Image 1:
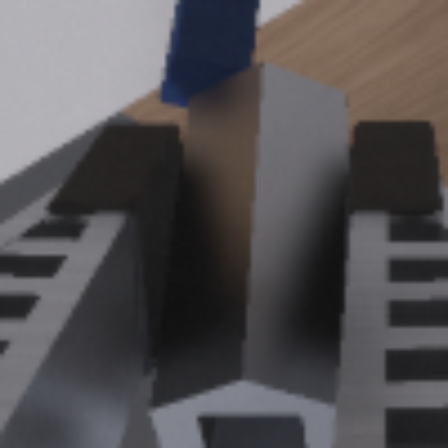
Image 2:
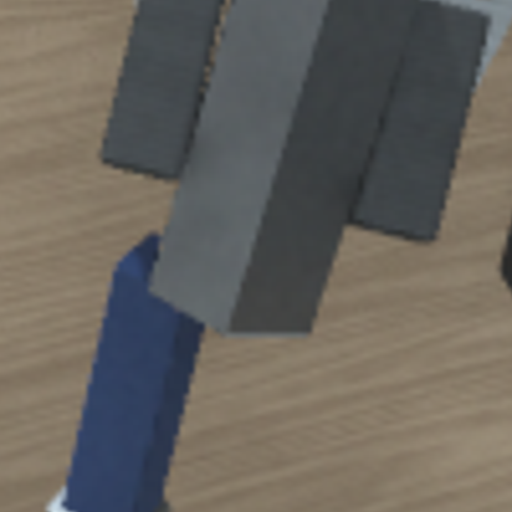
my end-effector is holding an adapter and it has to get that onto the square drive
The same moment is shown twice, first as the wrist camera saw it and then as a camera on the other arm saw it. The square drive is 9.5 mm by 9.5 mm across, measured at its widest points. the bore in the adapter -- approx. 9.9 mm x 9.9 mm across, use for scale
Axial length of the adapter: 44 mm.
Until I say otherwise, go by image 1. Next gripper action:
Swing the adapter's back end 8° away from the viewer, pivoting on its leading end. Twist it 21° clockwise, as seen from its back end. Move the adapter 8.5 mm to the left and 3.8 mm toward the viewer. Then guide it straight on.
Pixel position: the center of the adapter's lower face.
(271,126)
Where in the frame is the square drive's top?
(204,87)
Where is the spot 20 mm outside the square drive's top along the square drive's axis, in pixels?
(184,227)
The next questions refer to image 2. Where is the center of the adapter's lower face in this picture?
(231,294)
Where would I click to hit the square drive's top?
(168,265)
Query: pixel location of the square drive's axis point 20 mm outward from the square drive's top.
(202,120)
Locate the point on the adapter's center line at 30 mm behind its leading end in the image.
(304,56)
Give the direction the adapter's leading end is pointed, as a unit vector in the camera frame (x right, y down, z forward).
[-0.21, 0.87, 0.44]
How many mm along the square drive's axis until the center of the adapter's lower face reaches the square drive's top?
1.7 mm
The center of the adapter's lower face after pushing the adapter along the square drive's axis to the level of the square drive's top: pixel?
(228,306)
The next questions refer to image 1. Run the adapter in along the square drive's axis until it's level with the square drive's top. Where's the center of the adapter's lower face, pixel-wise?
(272,115)
